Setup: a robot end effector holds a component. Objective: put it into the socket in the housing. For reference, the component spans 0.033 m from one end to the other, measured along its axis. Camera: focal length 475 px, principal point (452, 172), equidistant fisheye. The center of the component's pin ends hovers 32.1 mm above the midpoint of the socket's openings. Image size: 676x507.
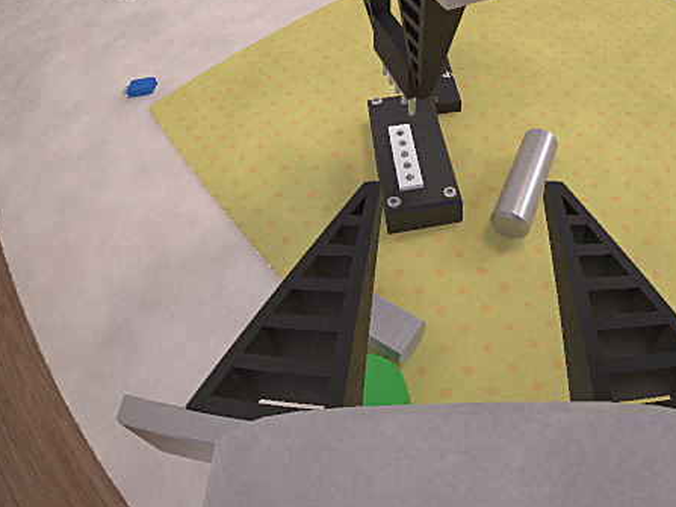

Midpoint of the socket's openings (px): (404, 153)
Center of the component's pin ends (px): (397, 92)
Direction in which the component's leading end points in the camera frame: [-0.10, 0.63, 0.77]
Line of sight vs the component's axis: 49°
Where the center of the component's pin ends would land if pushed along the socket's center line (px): (402, 138)
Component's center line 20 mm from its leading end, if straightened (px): (394, 59)

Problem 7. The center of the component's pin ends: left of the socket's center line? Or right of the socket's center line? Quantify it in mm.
Left, 0.6 mm

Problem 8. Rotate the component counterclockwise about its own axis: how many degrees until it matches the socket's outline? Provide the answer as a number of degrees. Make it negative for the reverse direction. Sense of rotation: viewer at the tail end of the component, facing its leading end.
-16

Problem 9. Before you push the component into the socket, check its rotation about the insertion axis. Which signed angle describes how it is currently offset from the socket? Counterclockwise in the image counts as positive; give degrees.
+16°

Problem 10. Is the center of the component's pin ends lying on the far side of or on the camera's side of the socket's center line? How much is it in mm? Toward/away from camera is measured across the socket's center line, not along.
Far side, 11.1 mm

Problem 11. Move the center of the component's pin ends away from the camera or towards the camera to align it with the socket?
Towards

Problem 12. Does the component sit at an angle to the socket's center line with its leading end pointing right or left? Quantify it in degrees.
Left, 5°

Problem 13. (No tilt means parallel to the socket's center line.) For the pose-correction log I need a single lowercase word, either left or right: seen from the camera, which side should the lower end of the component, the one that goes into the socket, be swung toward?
right
